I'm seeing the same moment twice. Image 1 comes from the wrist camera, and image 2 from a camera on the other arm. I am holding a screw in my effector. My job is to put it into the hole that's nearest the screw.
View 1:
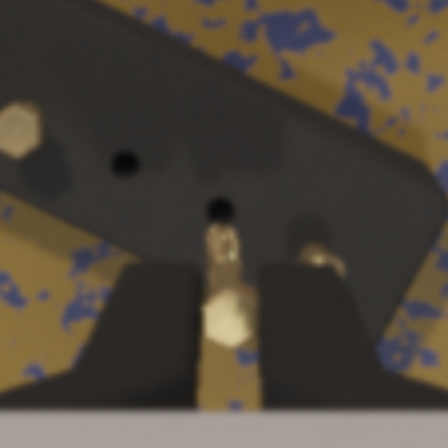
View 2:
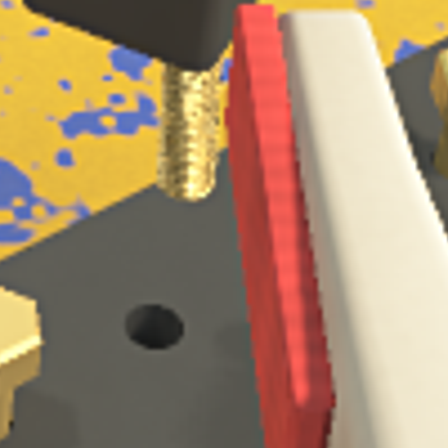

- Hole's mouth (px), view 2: [153, 326]
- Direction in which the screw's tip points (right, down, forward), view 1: [-0.05, -0.20, 0.98]
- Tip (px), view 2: [185, 180]
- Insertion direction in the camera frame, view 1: [0.00, -0.14, 0.99]
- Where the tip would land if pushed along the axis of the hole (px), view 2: [160, 332]
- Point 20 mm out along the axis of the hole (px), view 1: [218, 254]
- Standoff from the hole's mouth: 15 mm
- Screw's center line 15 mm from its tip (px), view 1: [226, 284]
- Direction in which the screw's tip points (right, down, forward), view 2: [0.00, 0.72, 0.69]
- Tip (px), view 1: [221, 239]
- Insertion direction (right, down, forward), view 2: [-0.08, 0.73, 0.68]
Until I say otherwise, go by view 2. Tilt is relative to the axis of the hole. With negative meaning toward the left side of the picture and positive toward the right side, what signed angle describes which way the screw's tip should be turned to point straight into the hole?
-4°
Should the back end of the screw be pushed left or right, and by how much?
Right, 4°
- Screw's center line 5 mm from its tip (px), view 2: [188, 127]
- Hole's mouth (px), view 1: [220, 211]
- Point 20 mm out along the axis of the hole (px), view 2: [187, 124]
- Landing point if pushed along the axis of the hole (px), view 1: [222, 207]
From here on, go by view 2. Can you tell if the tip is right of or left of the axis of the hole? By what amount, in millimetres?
1 mm right
